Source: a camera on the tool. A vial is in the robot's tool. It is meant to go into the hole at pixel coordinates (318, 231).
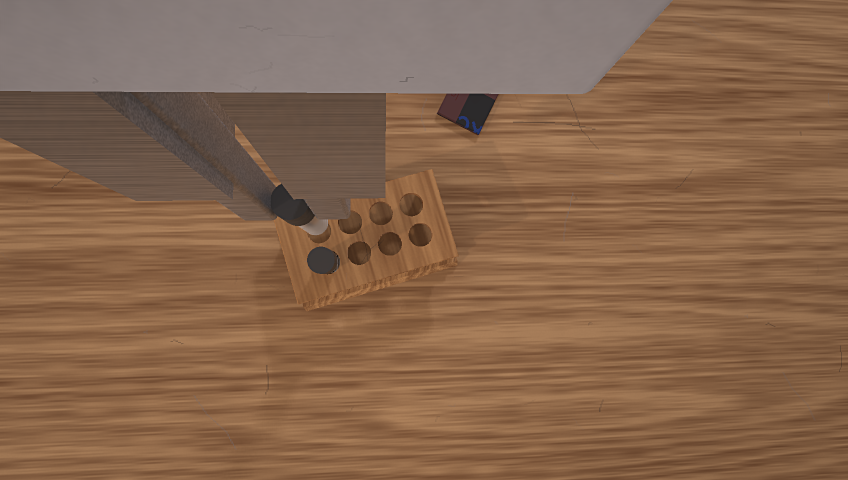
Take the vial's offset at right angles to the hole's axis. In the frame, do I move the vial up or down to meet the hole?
up
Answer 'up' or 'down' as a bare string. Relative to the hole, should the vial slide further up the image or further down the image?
up
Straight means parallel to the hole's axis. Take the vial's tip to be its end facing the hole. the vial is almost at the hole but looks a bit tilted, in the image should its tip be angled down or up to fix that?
its tip should be angled up.
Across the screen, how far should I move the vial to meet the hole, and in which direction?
5.3 mm to the left
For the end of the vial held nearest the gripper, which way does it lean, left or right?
left
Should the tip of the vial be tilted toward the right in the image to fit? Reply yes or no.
no
